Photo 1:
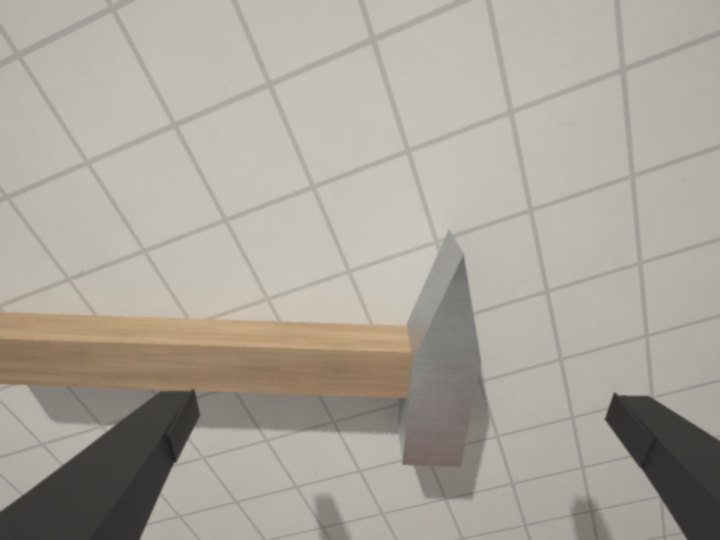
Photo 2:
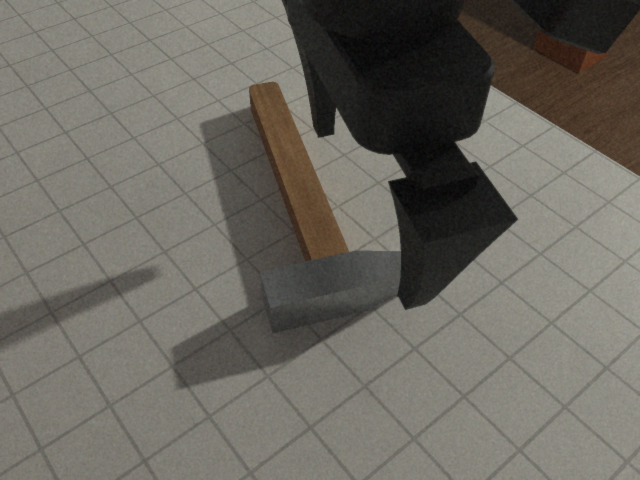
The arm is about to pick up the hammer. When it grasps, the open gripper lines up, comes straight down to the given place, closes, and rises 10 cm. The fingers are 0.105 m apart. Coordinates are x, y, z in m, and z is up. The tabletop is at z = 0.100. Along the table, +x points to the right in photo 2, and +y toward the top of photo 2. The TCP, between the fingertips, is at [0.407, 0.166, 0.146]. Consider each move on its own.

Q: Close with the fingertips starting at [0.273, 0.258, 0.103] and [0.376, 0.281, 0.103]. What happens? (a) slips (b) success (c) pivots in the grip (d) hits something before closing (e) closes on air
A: c

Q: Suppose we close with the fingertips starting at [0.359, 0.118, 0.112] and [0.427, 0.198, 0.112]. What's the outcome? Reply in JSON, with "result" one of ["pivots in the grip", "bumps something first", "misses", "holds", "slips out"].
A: {"result": "holds"}

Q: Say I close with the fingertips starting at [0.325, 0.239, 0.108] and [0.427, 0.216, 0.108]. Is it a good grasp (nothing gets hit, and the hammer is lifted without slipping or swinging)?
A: No

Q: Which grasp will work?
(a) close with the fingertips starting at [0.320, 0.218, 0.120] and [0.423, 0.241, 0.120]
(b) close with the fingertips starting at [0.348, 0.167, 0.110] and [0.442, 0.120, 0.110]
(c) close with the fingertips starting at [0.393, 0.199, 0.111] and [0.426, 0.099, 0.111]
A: (b)

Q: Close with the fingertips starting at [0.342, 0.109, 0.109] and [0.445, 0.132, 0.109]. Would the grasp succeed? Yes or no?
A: No

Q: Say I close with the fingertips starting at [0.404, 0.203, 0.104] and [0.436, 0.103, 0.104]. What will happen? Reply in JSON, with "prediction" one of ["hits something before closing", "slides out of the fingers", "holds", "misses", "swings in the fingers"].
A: {"prediction": "holds"}

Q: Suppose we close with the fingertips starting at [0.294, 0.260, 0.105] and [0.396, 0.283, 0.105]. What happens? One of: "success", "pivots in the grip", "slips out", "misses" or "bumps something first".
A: pivots in the grip

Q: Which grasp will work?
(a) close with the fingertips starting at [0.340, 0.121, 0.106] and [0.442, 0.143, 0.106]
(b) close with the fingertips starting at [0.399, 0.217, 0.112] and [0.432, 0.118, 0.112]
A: (b)

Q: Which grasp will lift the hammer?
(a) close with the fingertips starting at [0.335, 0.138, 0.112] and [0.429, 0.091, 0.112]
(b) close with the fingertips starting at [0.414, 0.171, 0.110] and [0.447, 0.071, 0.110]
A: (b)
